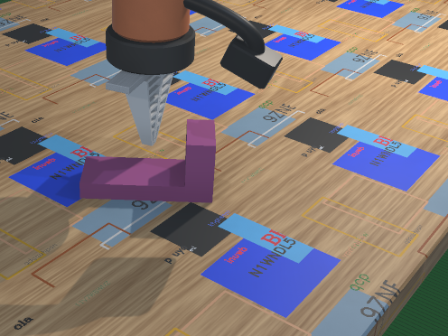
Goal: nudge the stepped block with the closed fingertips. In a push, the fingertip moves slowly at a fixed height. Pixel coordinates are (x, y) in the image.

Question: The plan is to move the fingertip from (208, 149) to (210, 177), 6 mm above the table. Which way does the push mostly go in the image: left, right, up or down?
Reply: down

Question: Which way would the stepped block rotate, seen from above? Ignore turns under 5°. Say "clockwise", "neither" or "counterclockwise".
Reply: clockwise
